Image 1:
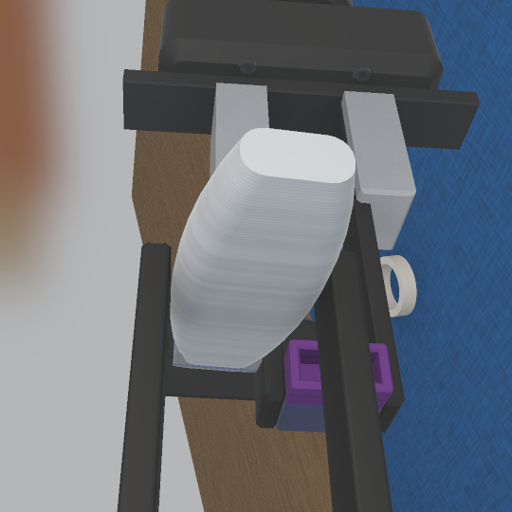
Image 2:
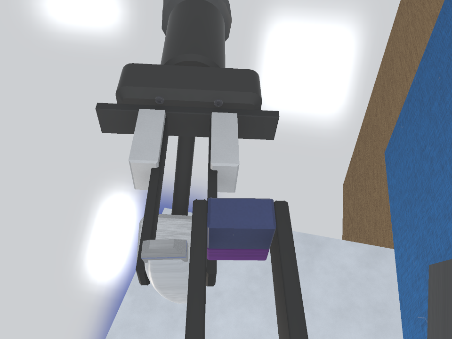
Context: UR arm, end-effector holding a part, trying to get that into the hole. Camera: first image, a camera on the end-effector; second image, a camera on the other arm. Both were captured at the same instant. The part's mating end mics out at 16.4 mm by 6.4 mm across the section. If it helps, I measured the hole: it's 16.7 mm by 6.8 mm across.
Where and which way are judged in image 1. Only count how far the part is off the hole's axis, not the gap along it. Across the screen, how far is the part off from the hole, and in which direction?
25.2 mm to the left
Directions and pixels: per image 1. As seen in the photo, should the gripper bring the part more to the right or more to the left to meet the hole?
It should bring it more to the right.
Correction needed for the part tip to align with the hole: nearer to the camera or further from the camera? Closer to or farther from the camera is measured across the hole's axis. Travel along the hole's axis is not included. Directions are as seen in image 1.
Further
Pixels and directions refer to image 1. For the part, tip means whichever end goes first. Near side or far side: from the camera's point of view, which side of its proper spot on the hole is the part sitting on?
Near side
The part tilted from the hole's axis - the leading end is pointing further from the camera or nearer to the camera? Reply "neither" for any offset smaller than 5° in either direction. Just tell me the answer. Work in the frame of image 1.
neither
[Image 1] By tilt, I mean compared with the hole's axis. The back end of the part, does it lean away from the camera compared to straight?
No
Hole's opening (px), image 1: x=341, y=364
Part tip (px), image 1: x=211, y=361
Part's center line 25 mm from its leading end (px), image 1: x=233, y=309
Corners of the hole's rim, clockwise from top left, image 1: x=299, y=347, x=379, y=351, x=383, y=381, x=301, y=378
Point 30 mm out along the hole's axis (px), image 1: x=376, y=288
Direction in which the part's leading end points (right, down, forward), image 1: [-0.16, 0.56, 0.81]
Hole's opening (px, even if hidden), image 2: x=236, y=246
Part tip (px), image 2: x=161, y=243
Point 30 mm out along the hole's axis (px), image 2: x=231, y=278
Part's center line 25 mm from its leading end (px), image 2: x=172, y=266
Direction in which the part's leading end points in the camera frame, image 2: [-0.04, -0.55, -0.83]
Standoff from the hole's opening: 0.6 mm
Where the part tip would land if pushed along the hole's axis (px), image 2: x=161, y=243
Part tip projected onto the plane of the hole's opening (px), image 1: x=211, y=363
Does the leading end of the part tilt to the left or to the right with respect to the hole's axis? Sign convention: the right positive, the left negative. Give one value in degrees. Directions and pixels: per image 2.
-5
